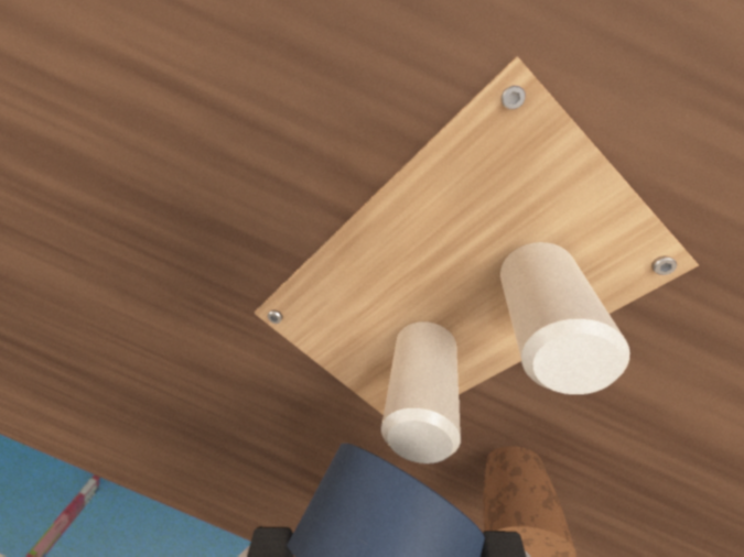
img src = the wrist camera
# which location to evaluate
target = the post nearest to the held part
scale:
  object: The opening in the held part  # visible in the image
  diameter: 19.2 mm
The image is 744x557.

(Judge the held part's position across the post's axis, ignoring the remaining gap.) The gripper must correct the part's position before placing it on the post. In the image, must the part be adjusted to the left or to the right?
To the right

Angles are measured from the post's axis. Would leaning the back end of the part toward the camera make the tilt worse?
No

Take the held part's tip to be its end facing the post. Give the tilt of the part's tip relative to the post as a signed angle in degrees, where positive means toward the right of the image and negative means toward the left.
+19°

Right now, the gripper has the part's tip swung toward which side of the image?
Right

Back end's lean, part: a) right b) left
b

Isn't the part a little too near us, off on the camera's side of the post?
No

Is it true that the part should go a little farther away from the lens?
No

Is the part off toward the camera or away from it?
away
